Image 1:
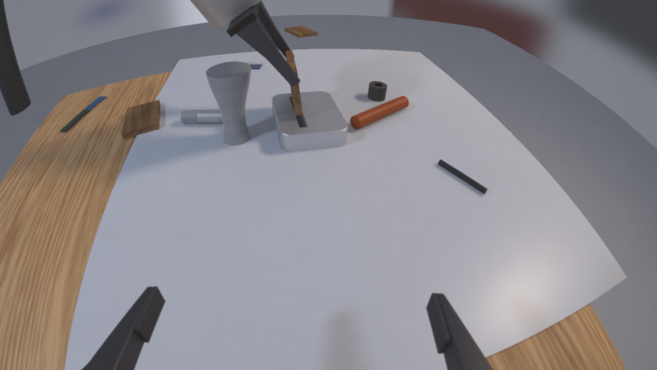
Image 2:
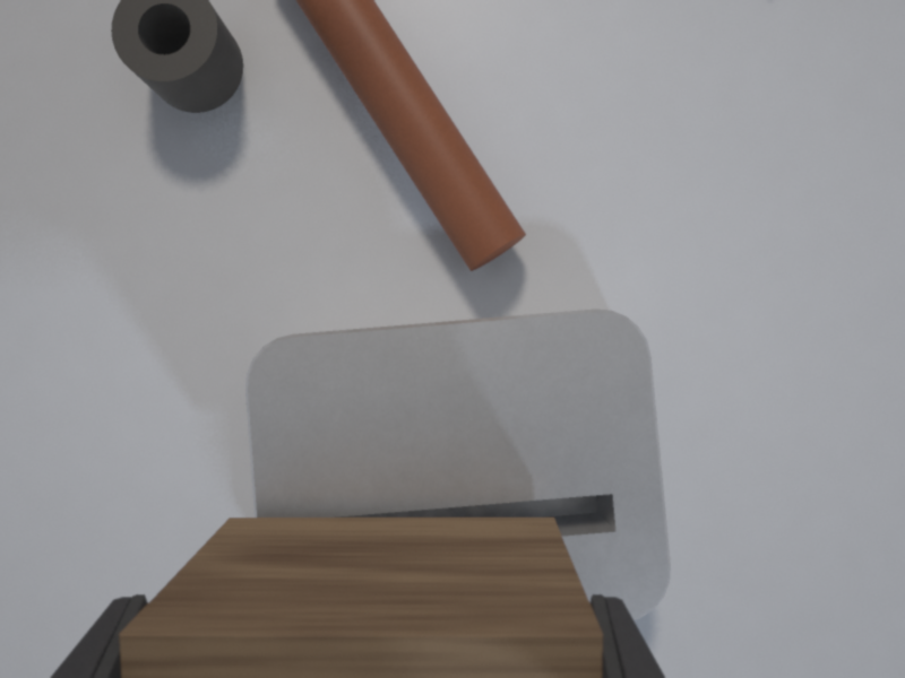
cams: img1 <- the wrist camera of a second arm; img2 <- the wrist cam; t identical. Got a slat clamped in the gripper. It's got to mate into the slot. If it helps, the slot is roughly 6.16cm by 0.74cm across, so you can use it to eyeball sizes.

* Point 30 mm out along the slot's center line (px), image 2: (460, 574)
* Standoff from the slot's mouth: 4.9 mm
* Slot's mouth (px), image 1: (297, 110)
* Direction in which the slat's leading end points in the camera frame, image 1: [0.07, 0.72, 0.69]
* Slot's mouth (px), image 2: (458, 525)
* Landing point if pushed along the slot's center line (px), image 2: (394, 528)
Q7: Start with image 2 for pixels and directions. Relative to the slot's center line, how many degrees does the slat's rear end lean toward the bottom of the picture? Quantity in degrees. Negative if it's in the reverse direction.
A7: 7
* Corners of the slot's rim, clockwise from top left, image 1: (289, 96), (296, 96), (307, 127), (299, 127)
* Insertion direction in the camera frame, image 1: [-0.05, 0.74, 0.68]
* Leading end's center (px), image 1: (296, 100)
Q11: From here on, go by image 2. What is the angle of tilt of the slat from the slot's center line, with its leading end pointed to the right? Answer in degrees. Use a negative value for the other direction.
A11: 0
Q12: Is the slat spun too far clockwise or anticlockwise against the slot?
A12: clockwise
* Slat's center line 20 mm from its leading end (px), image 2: (380, 582)
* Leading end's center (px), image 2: (391, 534)
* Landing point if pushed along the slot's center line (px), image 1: (296, 104)
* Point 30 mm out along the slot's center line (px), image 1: (297, 82)
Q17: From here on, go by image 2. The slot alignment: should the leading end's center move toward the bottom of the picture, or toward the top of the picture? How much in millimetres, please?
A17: 0.5 mm up
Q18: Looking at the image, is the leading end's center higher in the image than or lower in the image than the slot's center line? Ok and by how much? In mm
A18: 0.5 mm lower
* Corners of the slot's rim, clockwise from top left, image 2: (300, 520), (612, 493), (616, 531), (303, 558)
